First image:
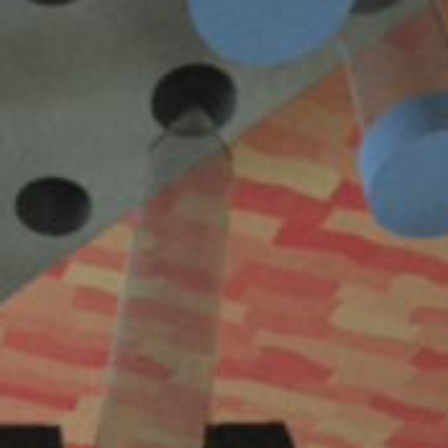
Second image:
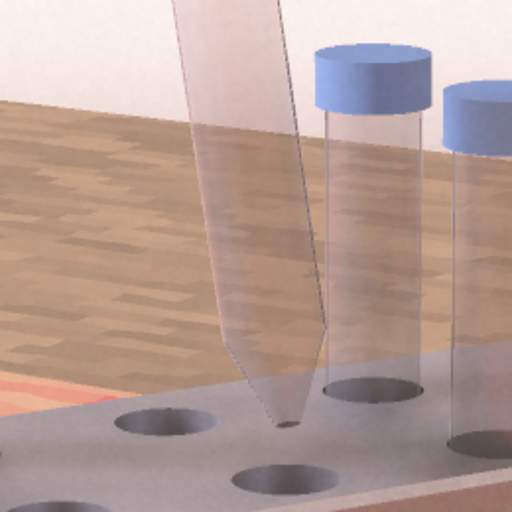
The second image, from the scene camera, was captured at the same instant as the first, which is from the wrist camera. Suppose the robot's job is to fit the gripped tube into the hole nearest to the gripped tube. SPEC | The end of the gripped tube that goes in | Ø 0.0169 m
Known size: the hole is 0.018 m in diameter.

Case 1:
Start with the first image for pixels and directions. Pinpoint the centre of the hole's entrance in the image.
(194, 102)
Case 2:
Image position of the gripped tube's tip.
(195, 116)
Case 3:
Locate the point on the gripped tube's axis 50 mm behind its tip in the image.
(170, 301)
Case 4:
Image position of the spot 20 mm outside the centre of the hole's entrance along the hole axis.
(199, 165)
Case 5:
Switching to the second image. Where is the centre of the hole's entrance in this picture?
(286, 479)
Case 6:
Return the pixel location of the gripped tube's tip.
(288, 424)
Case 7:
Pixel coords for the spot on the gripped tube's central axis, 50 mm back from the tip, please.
(243, 119)
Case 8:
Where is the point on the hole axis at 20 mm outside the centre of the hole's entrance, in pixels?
(285, 359)
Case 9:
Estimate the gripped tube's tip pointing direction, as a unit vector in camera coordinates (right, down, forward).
[0.13, 0.94, 0.32]
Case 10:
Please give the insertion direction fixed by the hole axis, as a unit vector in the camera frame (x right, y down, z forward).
[0.00, 0.94, 0.35]
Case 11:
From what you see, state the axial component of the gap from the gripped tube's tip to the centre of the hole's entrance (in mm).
8 mm
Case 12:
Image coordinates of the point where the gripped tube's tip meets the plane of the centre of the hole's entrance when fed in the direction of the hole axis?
(288, 474)
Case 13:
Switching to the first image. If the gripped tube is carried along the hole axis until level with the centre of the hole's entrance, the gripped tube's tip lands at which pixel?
(193, 90)
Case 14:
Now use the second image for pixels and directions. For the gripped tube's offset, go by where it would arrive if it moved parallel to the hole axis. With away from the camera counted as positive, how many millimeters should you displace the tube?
-3 mm
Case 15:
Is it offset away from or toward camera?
Away
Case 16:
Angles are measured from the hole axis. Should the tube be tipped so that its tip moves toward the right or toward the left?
Its tip should move toward the left.
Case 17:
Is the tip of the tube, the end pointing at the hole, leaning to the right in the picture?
Yes
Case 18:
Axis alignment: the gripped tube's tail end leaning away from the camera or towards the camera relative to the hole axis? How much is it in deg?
Away, 2 deg
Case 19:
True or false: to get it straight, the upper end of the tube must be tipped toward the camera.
True
